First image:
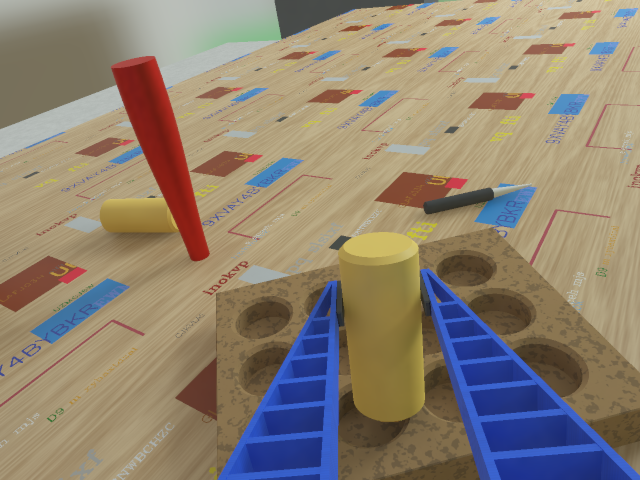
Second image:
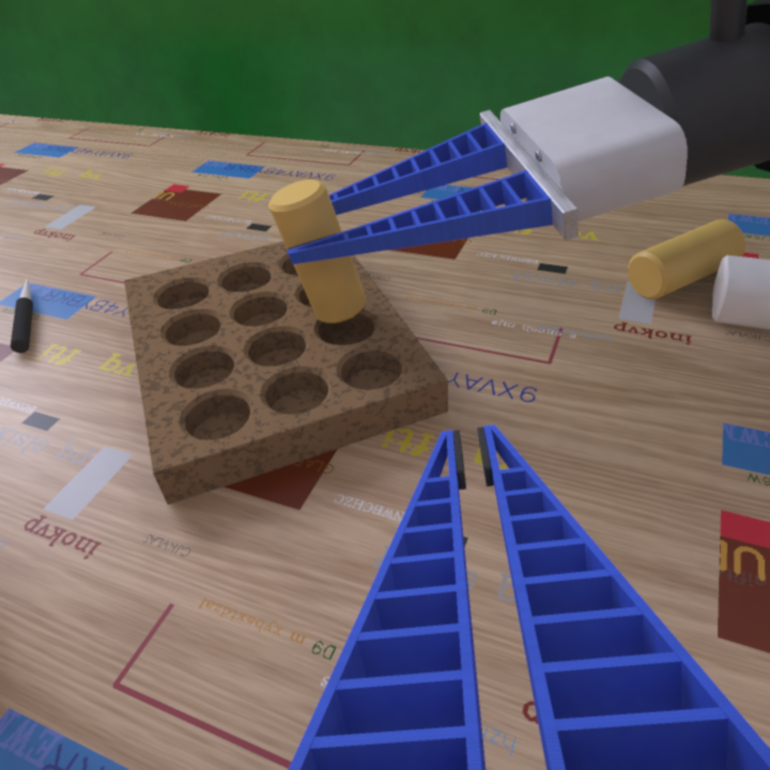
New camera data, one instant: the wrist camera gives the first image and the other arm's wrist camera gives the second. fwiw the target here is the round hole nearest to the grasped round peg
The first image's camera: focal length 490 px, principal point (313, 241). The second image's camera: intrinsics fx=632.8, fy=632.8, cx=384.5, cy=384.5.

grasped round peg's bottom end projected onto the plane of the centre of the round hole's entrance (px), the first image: (389, 408)
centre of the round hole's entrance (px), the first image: (368, 411)
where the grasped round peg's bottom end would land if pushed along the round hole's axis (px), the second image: (342, 316)
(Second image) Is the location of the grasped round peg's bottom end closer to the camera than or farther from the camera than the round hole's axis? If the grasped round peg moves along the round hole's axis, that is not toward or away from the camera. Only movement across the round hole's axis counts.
farther
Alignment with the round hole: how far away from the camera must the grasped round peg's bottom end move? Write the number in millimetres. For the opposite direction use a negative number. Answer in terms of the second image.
-8.6
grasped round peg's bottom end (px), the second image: (341, 309)
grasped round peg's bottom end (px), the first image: (389, 401)
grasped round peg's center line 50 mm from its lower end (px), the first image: (380, 285)
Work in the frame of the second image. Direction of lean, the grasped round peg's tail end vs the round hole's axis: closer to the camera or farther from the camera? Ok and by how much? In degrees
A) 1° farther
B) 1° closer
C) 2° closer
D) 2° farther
D
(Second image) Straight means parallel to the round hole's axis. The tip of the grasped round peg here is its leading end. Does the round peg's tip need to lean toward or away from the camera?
It needs to lean away from the camera.
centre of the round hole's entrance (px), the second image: (345, 325)
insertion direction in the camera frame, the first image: [0.16, 0.83, 0.53]
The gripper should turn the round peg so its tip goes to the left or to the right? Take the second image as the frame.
So the tip goes to the left.
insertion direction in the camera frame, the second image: [0.07, 0.75, 0.65]
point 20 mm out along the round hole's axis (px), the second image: (341, 292)
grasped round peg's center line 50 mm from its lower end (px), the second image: (307, 223)
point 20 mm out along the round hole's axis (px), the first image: (362, 376)
